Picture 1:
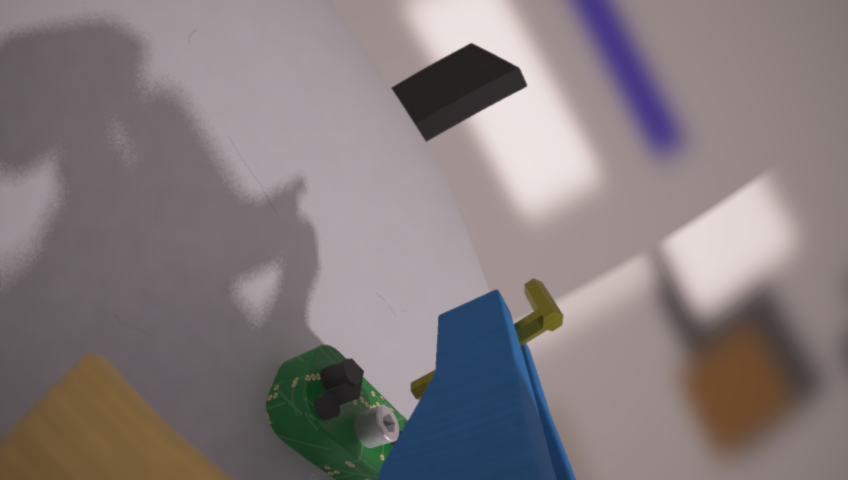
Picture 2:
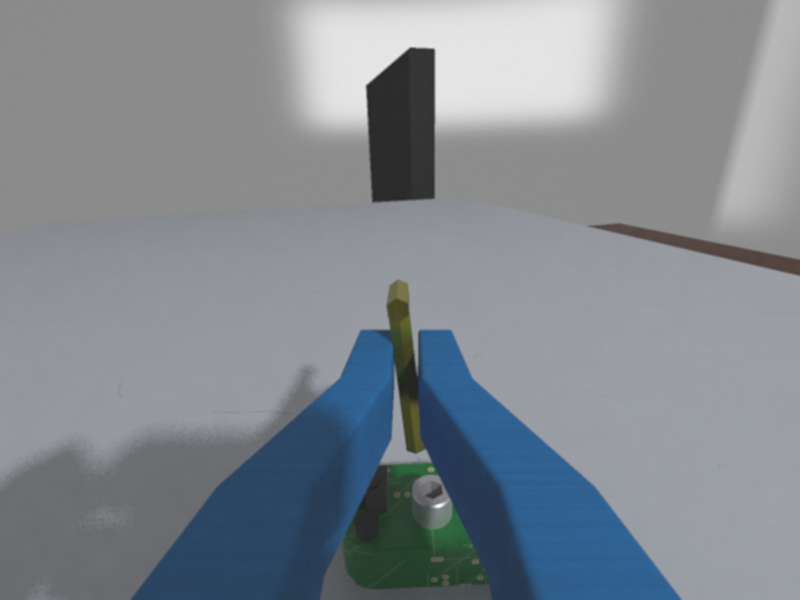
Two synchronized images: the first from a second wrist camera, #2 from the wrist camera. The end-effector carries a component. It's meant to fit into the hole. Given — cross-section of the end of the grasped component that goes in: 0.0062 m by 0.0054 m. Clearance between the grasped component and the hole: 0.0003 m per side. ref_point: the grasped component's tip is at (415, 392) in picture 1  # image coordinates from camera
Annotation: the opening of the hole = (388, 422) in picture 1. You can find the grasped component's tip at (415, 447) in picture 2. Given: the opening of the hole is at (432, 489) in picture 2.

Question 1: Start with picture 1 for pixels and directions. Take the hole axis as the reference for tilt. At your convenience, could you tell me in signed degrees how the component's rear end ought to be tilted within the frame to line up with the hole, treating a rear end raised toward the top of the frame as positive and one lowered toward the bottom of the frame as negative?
-6°
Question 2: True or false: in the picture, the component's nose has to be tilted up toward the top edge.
True
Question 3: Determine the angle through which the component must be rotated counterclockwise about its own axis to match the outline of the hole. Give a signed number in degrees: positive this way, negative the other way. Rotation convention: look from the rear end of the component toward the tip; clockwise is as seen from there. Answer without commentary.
2
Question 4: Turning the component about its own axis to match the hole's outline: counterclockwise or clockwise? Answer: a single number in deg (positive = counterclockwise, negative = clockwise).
2
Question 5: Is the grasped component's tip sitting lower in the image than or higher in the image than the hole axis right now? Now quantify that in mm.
5.9 mm higher
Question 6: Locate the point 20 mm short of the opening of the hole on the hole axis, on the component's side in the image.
(449, 401)
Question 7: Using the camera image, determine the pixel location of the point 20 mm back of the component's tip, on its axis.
(475, 359)
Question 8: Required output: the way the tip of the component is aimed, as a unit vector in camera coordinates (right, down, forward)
[-0.81, 0.55, 0.19]
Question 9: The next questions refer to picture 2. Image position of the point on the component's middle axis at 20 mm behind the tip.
(408, 386)
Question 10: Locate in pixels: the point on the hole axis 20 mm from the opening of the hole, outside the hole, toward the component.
(431, 432)
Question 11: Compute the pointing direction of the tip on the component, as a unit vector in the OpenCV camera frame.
[0.11, 0.94, 0.31]
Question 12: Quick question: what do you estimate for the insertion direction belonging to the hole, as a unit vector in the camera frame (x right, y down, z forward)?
[0.03, 0.93, 0.36]
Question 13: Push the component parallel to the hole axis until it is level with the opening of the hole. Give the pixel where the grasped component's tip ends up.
(416, 478)
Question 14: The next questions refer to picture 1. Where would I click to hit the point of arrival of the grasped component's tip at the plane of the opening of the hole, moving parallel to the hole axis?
(381, 404)
